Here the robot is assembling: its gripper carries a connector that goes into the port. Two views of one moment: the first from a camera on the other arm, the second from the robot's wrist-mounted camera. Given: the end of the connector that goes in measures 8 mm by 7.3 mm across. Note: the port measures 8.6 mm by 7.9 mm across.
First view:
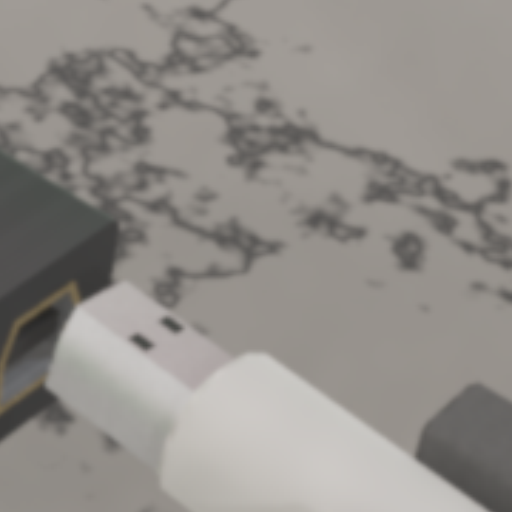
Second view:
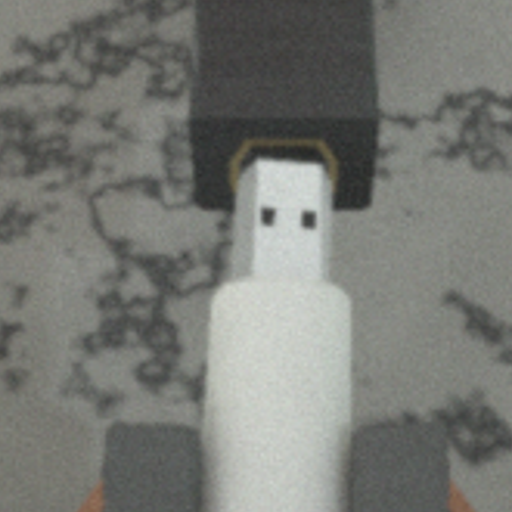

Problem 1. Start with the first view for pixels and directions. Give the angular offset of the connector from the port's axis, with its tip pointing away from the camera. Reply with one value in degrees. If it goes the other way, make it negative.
-1
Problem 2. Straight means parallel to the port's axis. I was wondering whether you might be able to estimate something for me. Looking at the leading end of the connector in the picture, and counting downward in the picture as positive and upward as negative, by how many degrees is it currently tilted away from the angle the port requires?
-3°
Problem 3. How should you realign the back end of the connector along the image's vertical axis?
Tilt it up
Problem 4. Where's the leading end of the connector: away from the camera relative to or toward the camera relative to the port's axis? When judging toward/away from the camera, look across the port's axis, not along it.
Toward
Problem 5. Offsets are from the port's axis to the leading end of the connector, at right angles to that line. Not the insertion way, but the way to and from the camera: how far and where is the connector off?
3 mm too close to the camera
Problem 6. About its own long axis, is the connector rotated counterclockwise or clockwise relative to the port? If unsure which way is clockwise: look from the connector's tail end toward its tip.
Clockwise
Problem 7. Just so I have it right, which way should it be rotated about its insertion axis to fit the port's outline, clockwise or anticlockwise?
Anticlockwise
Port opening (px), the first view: (39, 345)
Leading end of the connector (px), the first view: (88, 328)
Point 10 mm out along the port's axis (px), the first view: (138, 410)
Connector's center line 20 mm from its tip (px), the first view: (295, 482)
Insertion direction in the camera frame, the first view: [-0.73, -0.48, 0.49]
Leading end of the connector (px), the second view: (284, 180)
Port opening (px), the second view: (283, 167)
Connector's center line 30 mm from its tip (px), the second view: (274, 503)
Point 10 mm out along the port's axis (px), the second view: (284, 259)
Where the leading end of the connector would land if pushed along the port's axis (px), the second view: (284, 140)
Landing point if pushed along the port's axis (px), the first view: (45, 300)
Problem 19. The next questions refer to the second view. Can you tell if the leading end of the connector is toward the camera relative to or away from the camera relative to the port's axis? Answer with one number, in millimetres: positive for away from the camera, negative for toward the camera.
-5
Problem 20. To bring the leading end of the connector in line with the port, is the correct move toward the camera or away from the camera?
Away
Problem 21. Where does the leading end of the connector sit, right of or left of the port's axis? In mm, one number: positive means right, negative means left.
0
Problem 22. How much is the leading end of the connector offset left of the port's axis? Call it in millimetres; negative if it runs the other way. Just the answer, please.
0
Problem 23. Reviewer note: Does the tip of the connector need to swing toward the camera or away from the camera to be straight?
The tip needs to swing 3° away from the camera.
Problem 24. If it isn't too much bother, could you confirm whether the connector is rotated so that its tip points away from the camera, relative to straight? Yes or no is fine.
No
